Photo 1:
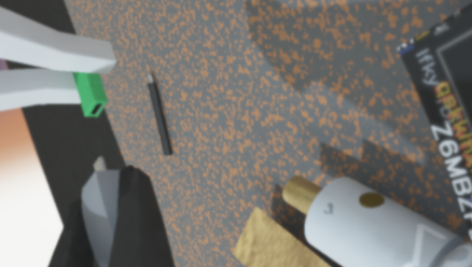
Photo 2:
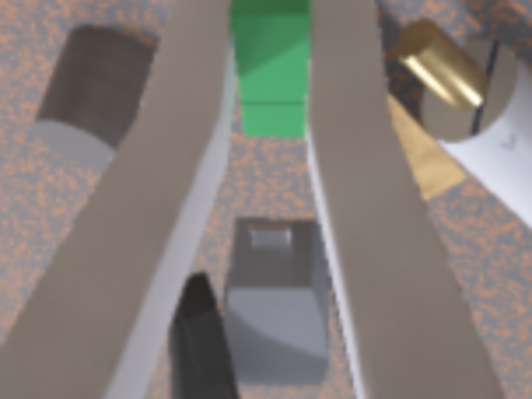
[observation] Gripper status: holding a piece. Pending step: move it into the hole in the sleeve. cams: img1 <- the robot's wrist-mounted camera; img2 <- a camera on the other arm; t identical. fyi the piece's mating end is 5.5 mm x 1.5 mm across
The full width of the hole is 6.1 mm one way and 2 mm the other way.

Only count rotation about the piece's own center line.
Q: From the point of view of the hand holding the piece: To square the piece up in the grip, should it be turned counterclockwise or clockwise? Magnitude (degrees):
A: Clockwise, 23°

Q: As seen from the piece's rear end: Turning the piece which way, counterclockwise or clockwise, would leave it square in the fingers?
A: Clockwise

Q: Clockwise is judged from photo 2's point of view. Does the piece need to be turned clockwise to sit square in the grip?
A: No

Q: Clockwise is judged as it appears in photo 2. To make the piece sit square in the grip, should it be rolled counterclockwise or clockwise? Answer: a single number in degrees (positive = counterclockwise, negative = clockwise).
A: +23
